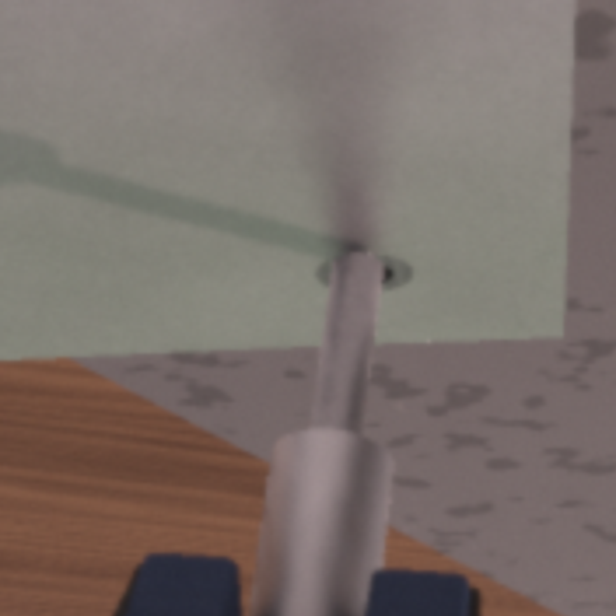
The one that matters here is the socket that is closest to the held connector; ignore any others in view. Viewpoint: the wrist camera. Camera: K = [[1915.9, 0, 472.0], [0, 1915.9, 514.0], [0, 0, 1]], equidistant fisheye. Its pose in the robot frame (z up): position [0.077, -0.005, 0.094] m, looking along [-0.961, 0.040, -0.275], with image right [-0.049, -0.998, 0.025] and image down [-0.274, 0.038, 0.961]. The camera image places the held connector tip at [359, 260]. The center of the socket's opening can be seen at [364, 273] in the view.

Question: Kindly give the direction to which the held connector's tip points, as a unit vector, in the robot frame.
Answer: [-0.21, -0.09, -0.97]
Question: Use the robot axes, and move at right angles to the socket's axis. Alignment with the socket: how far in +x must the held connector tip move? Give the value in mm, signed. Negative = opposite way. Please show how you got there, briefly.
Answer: Move right ≈ 0.4 mm, along [-0.10, -0.99, 0.00]
Move away from the camera ≈ 3.7 mm, along [-0.99, 0.10, 0.00]
x: 0.4 × -0.1 + 3.7 × -0.99 = -3.7 mm
=> -3.7
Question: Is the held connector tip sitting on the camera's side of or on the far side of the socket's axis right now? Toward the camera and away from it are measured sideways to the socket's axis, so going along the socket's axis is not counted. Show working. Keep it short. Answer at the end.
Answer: Tip at [359, 260], socket at [364, 273]
Gap along the axis ≈ 0.5 mm
Pushed straight in, it lands at [359, 255]
Its miss has a component of 18.4 px towards the camera
Scale that way ≈ 5.01 px/mm
Offset = 18.4 / 5.01 = 3.7 mm
=> camera's side
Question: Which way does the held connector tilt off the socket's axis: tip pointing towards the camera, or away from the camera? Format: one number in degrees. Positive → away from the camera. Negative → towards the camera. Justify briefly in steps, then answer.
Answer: If it were straight, the held connector would be seen about 66° from end-on
It's seen about 55° from end-on
Its rear end leans 66 - 55 = 11° towards the camera, so its tip points away from the camera
=> 11
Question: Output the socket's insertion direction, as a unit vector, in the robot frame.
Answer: [0.00, 0.00, -1.00]
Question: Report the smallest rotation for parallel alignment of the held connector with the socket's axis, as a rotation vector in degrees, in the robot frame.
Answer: [5, -12, 0]
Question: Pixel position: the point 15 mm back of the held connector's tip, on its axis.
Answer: [337, 425]
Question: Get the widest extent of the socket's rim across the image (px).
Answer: 59
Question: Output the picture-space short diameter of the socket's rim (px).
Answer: 23
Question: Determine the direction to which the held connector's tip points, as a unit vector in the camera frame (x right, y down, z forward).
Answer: [0.08, -0.88, 0.46]
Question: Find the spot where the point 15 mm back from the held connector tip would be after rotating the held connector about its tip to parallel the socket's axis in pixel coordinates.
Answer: [360, 442]
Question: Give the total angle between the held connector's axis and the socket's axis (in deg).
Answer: 13
